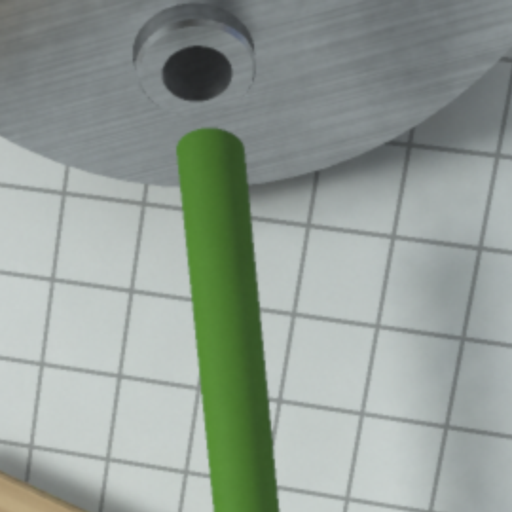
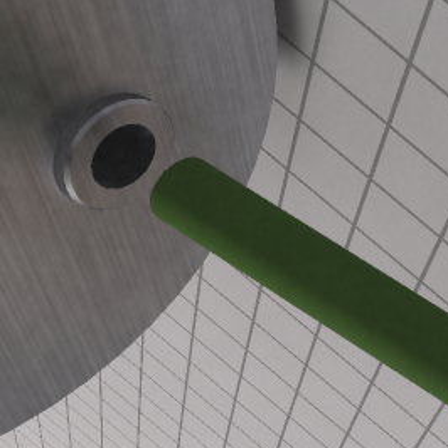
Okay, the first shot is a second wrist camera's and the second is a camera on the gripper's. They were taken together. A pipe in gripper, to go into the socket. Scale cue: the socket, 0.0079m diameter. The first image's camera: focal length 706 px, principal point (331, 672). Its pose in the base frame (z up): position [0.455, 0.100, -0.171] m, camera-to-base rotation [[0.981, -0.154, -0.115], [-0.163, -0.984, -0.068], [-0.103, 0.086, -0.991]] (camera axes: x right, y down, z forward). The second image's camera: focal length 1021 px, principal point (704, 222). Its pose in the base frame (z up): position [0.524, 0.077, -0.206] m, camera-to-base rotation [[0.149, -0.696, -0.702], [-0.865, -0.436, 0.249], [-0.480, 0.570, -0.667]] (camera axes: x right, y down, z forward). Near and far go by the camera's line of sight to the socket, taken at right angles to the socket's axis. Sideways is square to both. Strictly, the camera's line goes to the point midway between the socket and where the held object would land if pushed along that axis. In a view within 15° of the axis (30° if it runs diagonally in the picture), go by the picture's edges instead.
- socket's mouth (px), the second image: (124, 156)
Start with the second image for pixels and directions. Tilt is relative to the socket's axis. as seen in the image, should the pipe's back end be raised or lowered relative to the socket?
it should be raised.
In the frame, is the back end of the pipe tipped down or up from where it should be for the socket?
down
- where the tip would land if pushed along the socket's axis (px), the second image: (124, 156)
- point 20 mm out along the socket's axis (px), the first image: (228, 258)
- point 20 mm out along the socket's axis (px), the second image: (263, 237)
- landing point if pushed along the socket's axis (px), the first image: (197, 75)
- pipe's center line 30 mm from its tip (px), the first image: (237, 423)
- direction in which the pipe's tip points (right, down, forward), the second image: [-0.85, -0.49, 0.20]
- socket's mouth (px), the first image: (197, 75)
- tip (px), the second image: (180, 188)
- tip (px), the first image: (210, 151)
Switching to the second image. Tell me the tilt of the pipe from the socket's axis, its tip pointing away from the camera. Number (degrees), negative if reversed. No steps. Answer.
-3.6
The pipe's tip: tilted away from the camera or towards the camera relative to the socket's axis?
towards
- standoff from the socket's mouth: 8 mm
